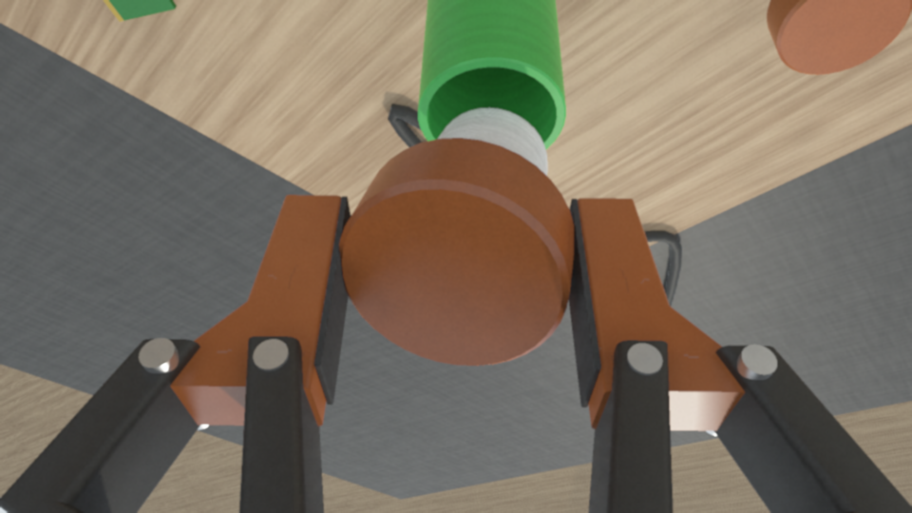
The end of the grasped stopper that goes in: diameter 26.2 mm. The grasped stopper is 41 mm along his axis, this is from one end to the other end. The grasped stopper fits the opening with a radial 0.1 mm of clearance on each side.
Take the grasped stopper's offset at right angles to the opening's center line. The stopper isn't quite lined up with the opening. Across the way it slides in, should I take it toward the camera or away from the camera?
toward

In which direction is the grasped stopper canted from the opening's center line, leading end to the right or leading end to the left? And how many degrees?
Right, 9°

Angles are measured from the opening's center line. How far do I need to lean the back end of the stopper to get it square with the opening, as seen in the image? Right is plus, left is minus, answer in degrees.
9°

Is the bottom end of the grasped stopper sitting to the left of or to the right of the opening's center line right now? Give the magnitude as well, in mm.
Left, 0.1 mm

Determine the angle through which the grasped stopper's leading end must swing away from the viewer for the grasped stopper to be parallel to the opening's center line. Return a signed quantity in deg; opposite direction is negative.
-18

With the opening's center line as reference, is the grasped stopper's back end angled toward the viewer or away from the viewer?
Toward
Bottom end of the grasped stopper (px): (491, 160)
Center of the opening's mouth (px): (491, 118)
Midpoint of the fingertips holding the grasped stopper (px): (459, 221)
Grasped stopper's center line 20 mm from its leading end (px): (473, 213)
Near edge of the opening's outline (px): (491, 66)
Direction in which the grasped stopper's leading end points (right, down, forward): [0.20, -0.59, 0.78]
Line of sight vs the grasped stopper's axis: 30°
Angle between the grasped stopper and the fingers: 18°
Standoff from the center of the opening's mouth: 7.6 mm
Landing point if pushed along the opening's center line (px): (491, 133)
